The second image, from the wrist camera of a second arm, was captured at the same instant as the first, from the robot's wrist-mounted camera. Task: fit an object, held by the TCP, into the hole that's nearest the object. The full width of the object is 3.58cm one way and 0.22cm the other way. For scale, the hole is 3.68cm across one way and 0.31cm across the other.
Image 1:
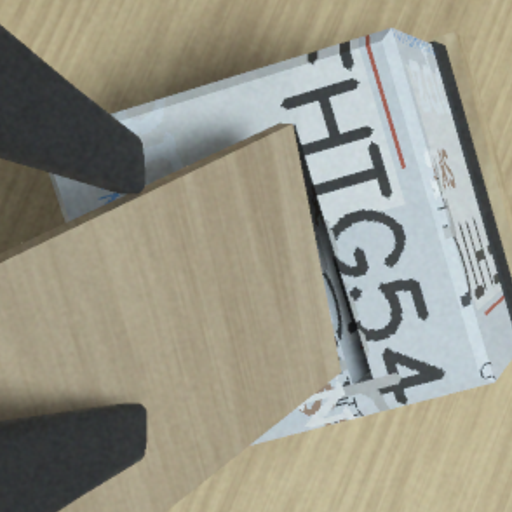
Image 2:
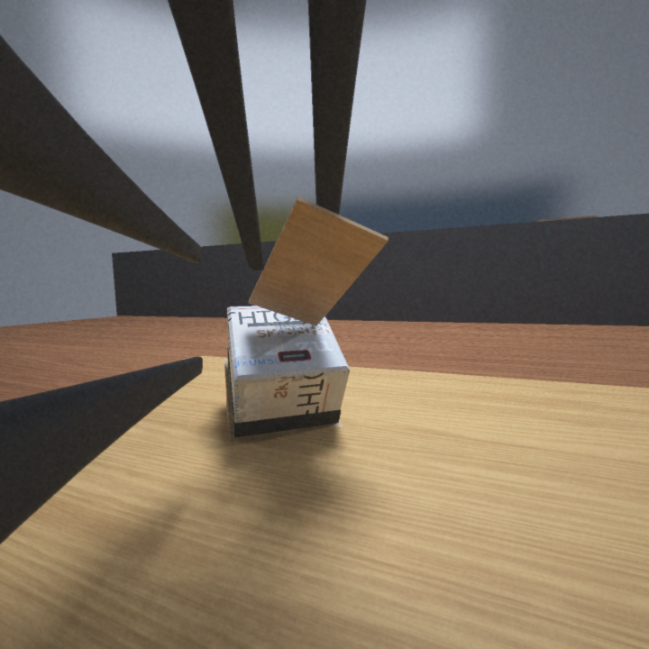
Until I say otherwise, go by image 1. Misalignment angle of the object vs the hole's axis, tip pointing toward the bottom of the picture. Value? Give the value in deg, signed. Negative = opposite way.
-10.5

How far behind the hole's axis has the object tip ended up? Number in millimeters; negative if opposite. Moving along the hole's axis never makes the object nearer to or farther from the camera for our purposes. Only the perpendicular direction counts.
-0.4

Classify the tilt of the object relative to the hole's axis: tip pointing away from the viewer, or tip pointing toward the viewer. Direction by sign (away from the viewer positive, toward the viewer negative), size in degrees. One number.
-25.3

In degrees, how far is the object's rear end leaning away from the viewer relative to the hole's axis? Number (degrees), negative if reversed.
25.3

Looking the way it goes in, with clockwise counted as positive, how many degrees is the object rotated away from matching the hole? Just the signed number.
+15.3

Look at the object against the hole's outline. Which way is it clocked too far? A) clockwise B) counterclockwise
A

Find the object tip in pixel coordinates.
x=312, y=253

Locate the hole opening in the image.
x=324, y=256

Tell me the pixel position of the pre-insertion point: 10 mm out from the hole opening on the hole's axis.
x=302, y=263

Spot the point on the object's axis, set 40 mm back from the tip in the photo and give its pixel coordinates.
x=89, y=394

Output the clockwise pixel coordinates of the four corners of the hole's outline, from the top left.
x=273, y=130, x=295, y=123, x=373, y=379, x=352, y=384

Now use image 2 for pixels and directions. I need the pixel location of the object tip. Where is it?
x=283, y=313

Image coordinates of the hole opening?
x=284, y=323

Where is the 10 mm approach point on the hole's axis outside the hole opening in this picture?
x=286, y=306

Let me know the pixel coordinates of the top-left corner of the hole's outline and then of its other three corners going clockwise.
x=247, y=323, x=318, y=319, x=320, y=323, x=247, y=327

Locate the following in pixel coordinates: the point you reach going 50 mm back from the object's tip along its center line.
x=326, y=248

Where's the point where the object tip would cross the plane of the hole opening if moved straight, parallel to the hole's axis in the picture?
x=282, y=322

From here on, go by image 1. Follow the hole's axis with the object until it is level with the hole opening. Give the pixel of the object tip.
x=325, y=249
